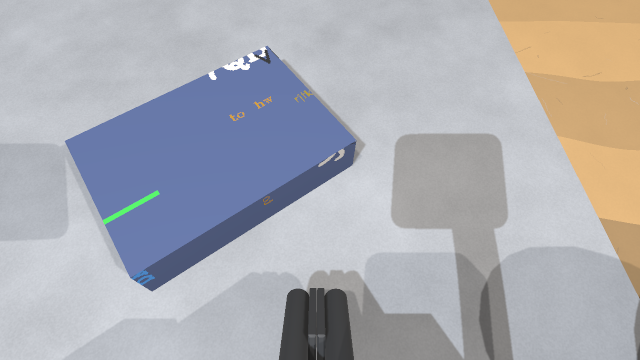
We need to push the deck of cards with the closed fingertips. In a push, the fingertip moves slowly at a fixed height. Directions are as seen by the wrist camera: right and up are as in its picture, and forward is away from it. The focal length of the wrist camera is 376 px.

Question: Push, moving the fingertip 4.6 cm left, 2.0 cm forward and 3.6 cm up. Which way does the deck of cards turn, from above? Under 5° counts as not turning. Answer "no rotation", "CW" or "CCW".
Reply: CW

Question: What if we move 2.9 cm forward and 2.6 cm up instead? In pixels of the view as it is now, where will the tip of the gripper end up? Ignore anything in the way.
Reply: [317, 221]

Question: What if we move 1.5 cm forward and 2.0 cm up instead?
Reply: [316, 242]
